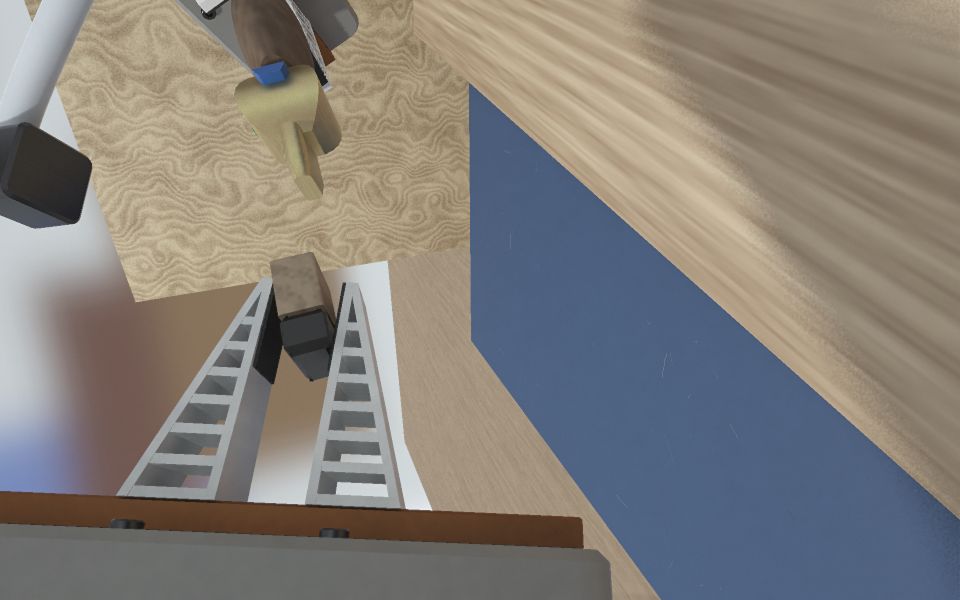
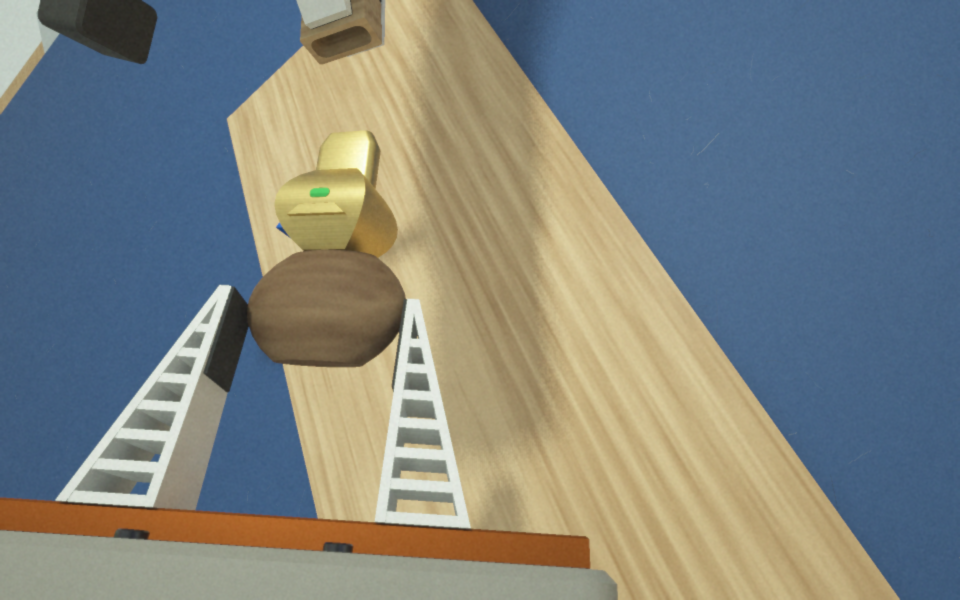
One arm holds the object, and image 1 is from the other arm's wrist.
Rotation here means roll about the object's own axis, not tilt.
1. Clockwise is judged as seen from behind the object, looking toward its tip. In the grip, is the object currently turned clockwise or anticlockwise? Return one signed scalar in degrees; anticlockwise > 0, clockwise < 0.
+14
